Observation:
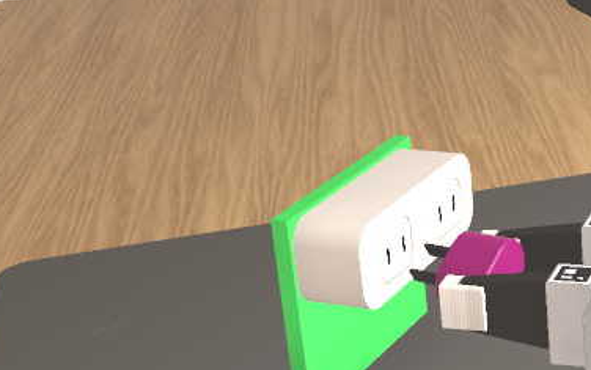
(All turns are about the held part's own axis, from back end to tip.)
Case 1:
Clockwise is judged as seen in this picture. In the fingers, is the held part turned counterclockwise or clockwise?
counterclockwise
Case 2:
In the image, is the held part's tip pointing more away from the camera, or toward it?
away
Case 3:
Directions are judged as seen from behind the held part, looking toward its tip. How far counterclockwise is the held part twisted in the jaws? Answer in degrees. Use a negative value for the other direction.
+30
